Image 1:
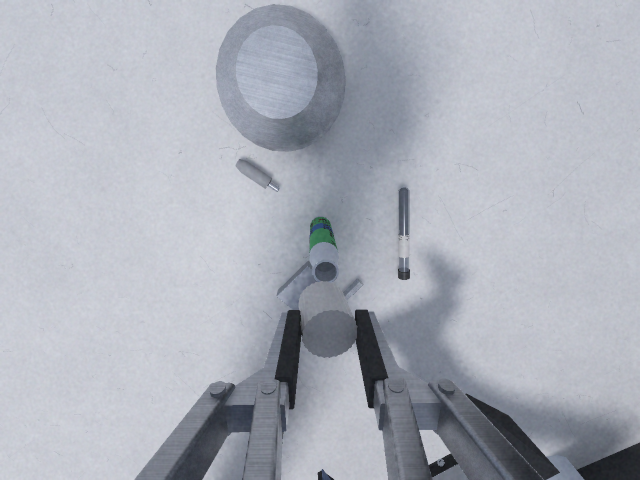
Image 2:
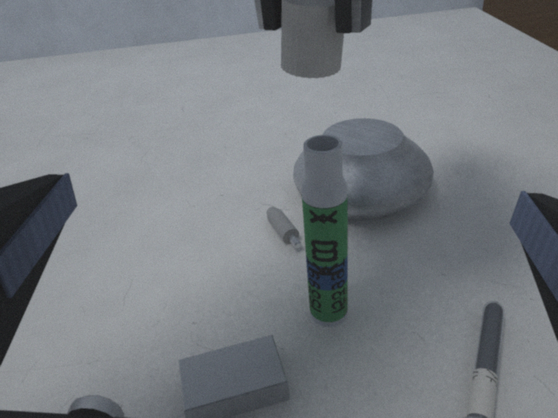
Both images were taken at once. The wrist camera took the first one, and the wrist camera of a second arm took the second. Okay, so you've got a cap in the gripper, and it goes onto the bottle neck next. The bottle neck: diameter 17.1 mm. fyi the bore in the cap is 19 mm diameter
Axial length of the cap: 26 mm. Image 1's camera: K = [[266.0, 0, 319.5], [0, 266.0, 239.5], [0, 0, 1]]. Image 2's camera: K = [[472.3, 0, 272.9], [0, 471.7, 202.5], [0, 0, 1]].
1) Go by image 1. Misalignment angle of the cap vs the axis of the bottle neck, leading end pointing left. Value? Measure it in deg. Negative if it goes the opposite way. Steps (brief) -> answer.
Leading end at x=321, y=302
20 mm back along its center line: x=328, y=325
If it were straight, that would be at x=323, y=326
The difference has a component of 4.8 px right
At about 2.26 px/mm, that's 4.8 / 2.26 = 2.1 mm
Its tail end leans asin(2.1 / 20) = 6° that way, so its leading end points left
Final answer: +6
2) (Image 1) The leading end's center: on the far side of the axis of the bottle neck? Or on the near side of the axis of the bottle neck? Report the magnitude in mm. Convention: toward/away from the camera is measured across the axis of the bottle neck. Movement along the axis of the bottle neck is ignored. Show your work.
Image 1: leading end at x=321, y=302, bottle neck at x=325, y=271
Image 2: leading end at x=310, y=66, bottle neck at x=322, y=143
Let g be the gap along the axis, d the offset away from image 1's camera, and s the offset to the right in image 1
s ≈ -3.8 mm
In image 1 it looks 15.1 mm out along the axis: 0.43 g + 0.9 d + 0.02 s = 15.1
In image 2 it looks 30.9 mm out along the axis: 0.88 g - 0.44 d - 0.18 s = 30.9
Solving: g = 34.5 mm, d = 0.4 mm
Final answer: 0.4 mm to the far side
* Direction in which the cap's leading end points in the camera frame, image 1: [-0.13, -0.31, 0.94]
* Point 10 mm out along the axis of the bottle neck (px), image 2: x=321, y=122
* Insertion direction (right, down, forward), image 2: [0.09, 0.81, 0.57]
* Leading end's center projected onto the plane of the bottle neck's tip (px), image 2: x=314, y=142
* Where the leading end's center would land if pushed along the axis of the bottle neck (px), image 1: x=319, y=272
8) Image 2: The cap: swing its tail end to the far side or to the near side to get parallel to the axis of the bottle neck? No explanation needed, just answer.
Far side
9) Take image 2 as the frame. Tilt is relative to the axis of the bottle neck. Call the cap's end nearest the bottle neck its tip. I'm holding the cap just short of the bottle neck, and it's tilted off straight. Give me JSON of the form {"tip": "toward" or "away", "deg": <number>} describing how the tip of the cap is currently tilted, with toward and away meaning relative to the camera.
{"tip": "away", "deg": 2}
